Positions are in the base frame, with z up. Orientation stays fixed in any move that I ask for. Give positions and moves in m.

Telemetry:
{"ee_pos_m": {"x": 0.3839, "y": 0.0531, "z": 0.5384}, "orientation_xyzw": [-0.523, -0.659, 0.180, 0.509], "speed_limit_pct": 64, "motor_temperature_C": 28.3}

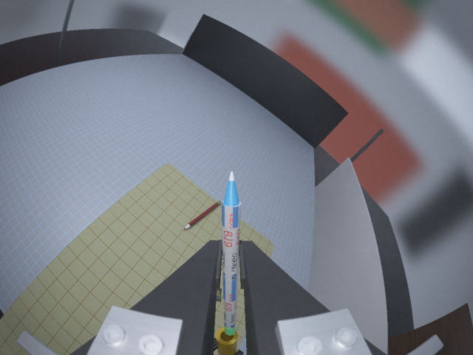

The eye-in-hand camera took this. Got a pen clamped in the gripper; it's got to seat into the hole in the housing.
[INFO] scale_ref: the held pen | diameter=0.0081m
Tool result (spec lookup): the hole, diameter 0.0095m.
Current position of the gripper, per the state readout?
{"x": 0.3839, "y": 0.0531, "z": 0.5384}
